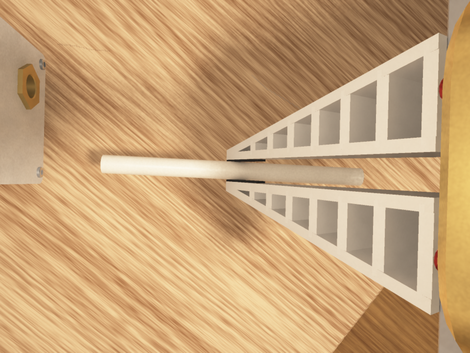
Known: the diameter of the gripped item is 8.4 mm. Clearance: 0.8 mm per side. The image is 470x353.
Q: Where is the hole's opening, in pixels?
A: (31, 86)
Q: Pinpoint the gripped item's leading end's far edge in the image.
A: (105, 163)
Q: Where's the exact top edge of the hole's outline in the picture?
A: (31, 75)
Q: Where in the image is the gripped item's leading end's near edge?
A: (100, 164)
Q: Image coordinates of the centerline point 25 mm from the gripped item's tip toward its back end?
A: (159, 166)
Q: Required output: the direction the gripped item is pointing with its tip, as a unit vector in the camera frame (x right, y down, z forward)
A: [-1.00, -0.05, -0.08]
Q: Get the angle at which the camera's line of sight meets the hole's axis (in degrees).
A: 69
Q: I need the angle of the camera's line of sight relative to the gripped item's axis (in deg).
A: 75
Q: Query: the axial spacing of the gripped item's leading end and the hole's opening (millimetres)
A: 31.0
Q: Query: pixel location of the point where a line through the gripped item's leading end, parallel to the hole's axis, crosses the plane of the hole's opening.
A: (30, 162)
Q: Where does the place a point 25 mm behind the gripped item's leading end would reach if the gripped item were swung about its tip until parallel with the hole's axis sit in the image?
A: (159, 165)
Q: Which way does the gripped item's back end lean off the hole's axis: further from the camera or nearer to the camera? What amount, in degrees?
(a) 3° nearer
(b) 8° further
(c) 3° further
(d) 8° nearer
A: a
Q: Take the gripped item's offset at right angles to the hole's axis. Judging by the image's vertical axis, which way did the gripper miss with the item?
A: Down
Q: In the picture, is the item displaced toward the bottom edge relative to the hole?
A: Yes
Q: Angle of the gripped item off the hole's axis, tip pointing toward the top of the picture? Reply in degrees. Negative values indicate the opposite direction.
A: 1
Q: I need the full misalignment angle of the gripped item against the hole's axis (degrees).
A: 3
